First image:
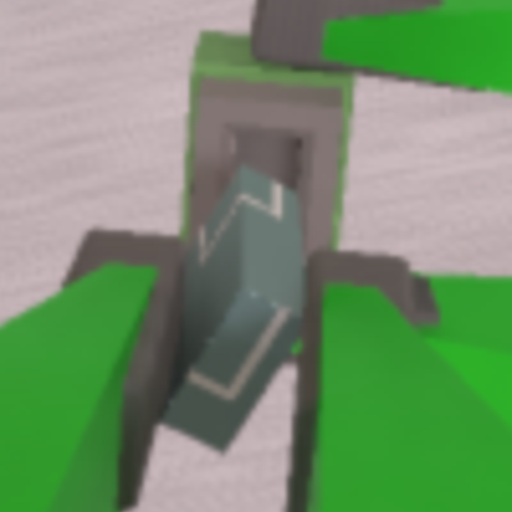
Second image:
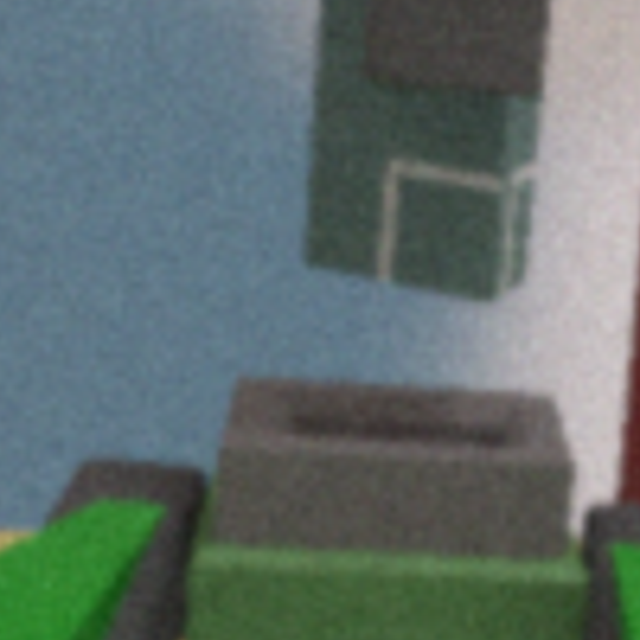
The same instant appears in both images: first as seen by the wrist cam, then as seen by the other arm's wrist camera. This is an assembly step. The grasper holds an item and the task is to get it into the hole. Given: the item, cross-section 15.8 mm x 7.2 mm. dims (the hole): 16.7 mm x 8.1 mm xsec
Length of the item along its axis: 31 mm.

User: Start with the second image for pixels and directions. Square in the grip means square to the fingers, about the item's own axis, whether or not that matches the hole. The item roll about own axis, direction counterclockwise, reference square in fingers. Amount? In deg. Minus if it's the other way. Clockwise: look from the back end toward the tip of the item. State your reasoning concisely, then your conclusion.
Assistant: Across its tip, its midline runs from (324, 255) to (508, 292)
Square in the fingers, that would run from (312, 267) to (515, 280)
So it's rolled about 26° clockwise
So: -26
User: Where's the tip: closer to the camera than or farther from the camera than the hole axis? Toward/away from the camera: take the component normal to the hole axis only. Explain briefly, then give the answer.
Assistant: The second image: tip at (414, 273), hole at (398, 418)
The first image: tip at (234, 235), hole at (262, 204)
Let g be the gap along the axis, d the offset away from the second image's camera, and s the offset to the right in the second image
s ≈ 0.4 mm
In the second image it looks 11.3 mm out along the axis: 0.95 g + 0.31 d = 11.3
In the first image it looks -2.9 mm across the axis (right is positive): -1.0 d + 0.04 s = -2.9
Solving: g = 10.9 mm, d = 2.9 mm
So: Farther
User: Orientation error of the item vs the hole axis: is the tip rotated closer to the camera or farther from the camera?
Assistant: Farther
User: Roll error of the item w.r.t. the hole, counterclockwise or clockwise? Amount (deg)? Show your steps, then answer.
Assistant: Across its tip, its midline runs from (324, 255) to (508, 292)
Matched to the hole, that would run from (312, 267) to (515, 280)
So it's rolled about 26° clockwise
So: Clockwise, 26 deg
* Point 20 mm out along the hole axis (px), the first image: (256, 276)
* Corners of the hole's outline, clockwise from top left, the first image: (234, 136), (301, 141), (290, 269), (224, 264)
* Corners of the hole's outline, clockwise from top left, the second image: (292, 396), (501, 408), (508, 441), (287, 429)
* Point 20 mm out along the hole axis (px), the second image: (417, 166)
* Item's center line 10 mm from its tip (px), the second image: (424, 149)
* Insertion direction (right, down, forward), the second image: [-0.09, 0.98, 0.20]
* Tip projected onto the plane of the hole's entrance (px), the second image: (404, 407)
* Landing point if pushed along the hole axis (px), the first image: (239, 198)
